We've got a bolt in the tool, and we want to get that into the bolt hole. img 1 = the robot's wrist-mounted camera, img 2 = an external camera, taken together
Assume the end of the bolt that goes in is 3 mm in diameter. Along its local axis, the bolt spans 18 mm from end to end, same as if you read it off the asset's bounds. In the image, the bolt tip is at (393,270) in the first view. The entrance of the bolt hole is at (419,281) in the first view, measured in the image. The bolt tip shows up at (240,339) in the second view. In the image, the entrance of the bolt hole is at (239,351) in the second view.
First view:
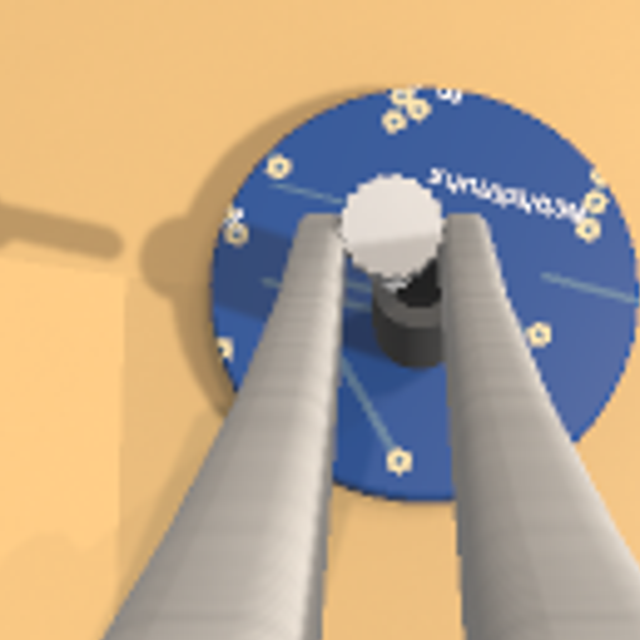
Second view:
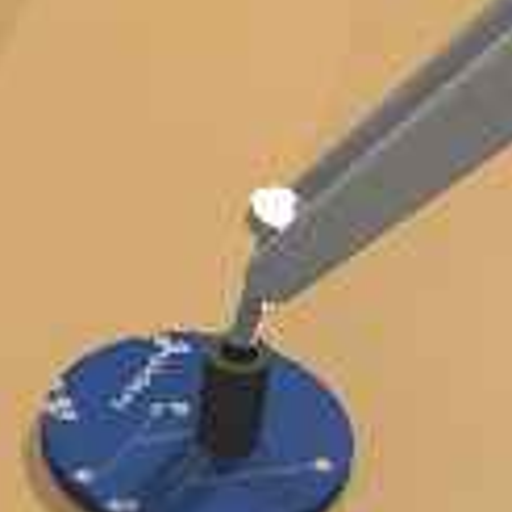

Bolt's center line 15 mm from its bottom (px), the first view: (392,235)
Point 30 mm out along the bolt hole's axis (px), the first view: (423,140)
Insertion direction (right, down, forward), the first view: [0.00, 0.36, 0.93]
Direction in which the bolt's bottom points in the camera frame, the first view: [0.01, 0.21, 0.98]
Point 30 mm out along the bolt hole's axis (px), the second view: (269,126)
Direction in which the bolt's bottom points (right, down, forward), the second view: [-0.19, 0.69, 0.70]
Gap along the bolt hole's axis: 3 mm
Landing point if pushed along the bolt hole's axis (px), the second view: (237,362)
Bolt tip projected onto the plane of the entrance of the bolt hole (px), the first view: (393,283)
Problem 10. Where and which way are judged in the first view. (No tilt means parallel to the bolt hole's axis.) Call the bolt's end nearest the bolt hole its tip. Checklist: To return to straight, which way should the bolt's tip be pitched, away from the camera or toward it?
The tip should be pitched 9° toward the camera.
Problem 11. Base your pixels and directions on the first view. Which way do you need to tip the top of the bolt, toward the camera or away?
away
